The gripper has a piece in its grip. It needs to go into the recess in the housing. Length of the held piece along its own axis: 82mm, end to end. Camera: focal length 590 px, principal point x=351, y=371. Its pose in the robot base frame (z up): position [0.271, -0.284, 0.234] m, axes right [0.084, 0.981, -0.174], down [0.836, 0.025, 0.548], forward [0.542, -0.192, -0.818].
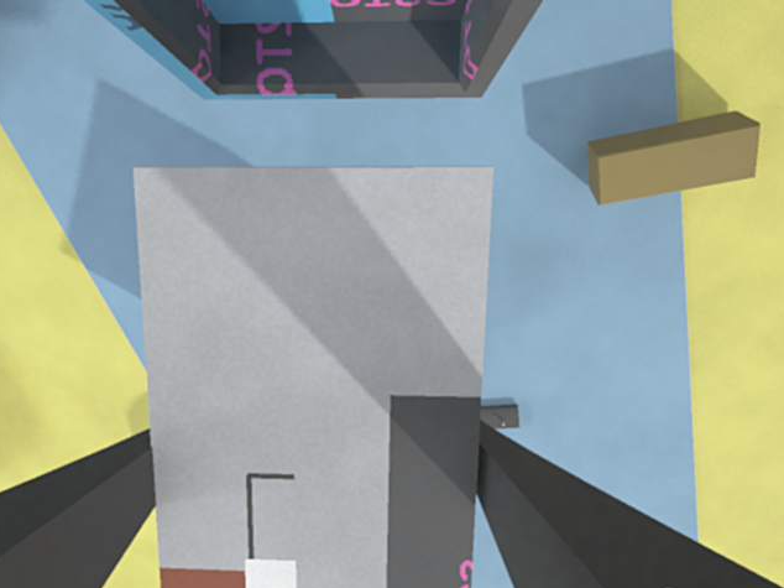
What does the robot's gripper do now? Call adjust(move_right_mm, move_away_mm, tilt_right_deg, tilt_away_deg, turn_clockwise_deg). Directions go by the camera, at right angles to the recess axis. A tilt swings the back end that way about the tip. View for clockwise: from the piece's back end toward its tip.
adjust(0.0, 0.4, 0, 0, 0)

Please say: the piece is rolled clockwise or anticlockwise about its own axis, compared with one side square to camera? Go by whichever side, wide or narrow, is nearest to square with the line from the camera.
Anticlockwise

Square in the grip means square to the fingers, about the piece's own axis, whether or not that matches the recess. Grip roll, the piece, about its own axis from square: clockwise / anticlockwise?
Anticlockwise

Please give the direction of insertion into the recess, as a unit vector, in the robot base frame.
[-0.93, 0.02, -0.37]

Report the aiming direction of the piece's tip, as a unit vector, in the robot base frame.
[-0.93, 0.02, -0.37]
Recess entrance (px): x=327, y=53
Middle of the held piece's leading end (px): x=327, y=185
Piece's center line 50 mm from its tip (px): x=327, y=434
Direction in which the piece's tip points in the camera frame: [0.01, -0.98, -0.20]

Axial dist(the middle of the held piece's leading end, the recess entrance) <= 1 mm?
No
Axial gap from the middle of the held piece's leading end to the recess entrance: 23.5 mm
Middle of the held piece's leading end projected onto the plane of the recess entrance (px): x=327, y=52
